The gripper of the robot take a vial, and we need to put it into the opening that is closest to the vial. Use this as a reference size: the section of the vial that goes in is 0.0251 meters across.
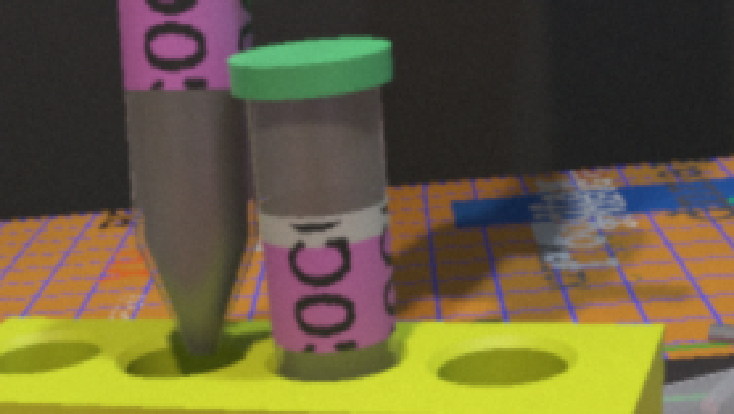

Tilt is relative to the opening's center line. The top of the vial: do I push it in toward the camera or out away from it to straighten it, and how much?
In toward the camera, 6.4 degrees
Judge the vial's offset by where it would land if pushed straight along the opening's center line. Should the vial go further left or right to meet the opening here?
left
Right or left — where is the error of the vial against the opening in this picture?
Right
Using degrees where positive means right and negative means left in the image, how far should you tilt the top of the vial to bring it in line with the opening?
-5.0°
